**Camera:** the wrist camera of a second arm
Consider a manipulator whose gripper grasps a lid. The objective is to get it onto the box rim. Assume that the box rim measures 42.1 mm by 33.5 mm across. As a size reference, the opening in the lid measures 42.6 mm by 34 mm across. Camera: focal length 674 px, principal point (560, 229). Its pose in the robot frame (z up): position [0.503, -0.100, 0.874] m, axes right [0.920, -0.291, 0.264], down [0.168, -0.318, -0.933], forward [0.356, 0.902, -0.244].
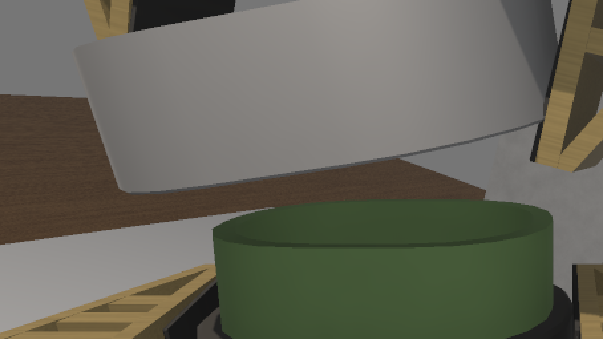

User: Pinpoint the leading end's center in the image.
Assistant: (359, 141)

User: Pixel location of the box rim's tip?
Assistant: (391, 219)

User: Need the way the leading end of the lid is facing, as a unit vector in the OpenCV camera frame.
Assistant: [0.16, 0.95, 0.27]

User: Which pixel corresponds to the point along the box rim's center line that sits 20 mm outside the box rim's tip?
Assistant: (383, 61)

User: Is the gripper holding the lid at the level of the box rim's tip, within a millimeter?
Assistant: no

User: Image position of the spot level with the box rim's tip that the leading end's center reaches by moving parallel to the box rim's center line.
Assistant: (364, 235)

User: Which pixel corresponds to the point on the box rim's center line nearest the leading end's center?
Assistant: (387, 136)

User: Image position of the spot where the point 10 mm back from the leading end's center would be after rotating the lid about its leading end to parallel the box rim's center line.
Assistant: (353, 49)

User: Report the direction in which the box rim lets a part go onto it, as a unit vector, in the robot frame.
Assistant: [0.23, -0.13, -0.96]

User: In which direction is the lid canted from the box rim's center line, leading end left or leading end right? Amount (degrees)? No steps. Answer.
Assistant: 10° right

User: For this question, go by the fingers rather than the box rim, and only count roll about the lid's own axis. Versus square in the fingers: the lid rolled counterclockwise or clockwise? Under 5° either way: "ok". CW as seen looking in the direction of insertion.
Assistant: counterclockwise

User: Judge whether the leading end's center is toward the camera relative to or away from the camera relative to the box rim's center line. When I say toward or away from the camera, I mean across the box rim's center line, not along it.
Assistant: toward

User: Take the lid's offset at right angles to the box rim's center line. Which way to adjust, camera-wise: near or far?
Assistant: Far.

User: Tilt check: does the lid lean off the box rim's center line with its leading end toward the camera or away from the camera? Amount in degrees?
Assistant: 2° away

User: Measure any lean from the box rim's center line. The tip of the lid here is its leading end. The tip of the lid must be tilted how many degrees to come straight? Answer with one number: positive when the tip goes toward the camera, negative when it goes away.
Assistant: +2°

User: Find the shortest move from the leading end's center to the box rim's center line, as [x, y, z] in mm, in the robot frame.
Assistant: [3.8, 9.6, -0.4]

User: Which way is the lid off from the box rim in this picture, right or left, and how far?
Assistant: Left, 3.3 mm

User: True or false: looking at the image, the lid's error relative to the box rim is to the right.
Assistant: False

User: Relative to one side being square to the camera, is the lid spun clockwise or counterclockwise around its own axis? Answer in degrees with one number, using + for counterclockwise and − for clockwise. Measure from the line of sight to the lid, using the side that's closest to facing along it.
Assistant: -23

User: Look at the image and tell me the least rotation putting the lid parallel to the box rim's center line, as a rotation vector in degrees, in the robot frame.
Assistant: [-1, 10, -2]

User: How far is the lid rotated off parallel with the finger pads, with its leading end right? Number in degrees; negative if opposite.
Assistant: 22

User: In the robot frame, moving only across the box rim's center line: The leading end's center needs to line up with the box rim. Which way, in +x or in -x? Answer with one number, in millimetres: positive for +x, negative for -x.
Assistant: 3.8

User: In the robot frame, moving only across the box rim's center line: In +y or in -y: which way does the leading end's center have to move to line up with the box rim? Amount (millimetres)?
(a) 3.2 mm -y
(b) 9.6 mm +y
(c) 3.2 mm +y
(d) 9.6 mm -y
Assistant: b

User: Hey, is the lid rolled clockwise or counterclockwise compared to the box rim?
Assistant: clockwise

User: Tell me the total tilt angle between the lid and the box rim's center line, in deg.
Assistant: 10
